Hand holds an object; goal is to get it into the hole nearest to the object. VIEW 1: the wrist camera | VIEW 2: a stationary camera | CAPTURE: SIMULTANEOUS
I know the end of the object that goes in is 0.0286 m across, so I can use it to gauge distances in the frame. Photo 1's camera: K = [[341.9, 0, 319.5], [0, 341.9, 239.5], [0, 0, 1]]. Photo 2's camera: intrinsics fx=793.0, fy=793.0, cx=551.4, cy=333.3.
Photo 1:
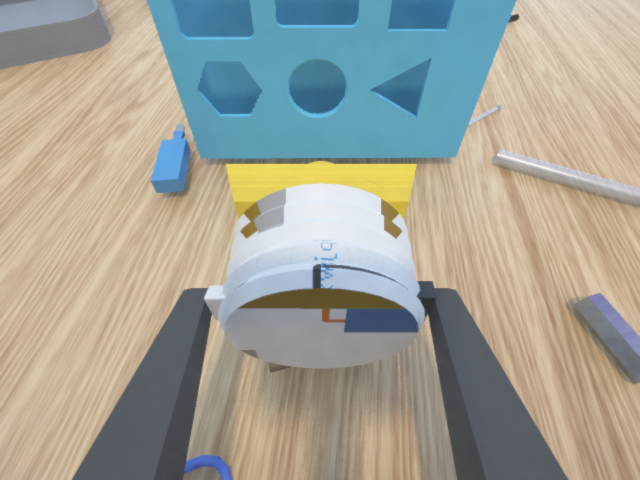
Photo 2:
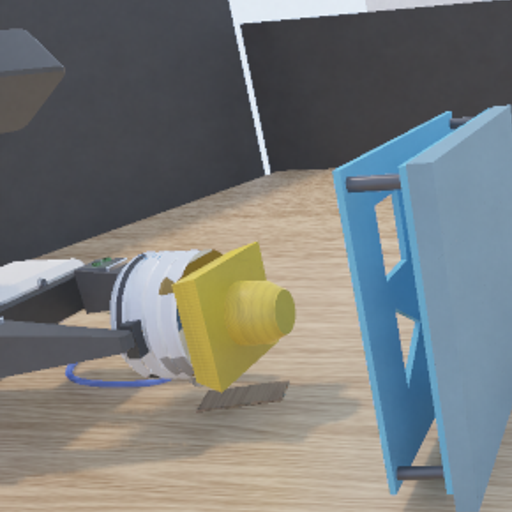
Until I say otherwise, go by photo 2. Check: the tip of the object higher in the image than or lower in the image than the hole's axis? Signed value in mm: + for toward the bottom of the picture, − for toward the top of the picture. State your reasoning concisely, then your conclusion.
Leading end at (285, 311), hole at (430, 300)
Gap along the axis ≈ 66.2 mm
Pushed straight in, it lands at (430, 305)
Its miss has a component of 5.8 px toward the bottom of the picture
Scale that way ≈ 2.3 px/mm
Offset = 5.8 / 2.3 = 2.5 mm
Answer: 2.5
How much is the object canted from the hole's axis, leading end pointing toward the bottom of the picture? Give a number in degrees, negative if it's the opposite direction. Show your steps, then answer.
Leading end at (285, 311)
50 mm back along its center line: (180, 314)
If it were straight, that would be at (180, 316)
The difference has a component of 1.3 px toward the top of the picture
At about 2.21 px/mm, that's 1.3 / 2.21 = 0.6 mm
Its back end leans asin(0.6 / 50) = 1° that way, so its leading end points toward the bottom of the picture
Answer: 1
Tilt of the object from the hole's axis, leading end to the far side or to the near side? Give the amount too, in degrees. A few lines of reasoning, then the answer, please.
Leading end at (285, 311)
50 mm back along its center line: (180, 314)
If it were straight, that would be at (180, 316)
The difference has a component of 0.1 px to the far side
At about 1.29 px/mm, that's 0.1 / 1.29 = 0.1 mm
Its back end leans asin(0.1 / 50) = 0° that way
Answer: 0°
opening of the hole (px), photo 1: (317, 90)
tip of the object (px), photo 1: (320, 181)
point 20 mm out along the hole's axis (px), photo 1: (317, 112)
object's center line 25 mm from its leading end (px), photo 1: (321, 228)
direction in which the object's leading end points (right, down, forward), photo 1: [0.00, -0.78, 0.63]
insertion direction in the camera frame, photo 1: [-0.01, -0.79, 0.62]
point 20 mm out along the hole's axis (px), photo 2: (386, 301)
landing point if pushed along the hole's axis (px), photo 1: (319, 94)
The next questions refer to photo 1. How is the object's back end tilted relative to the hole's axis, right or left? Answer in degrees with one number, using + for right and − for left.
0
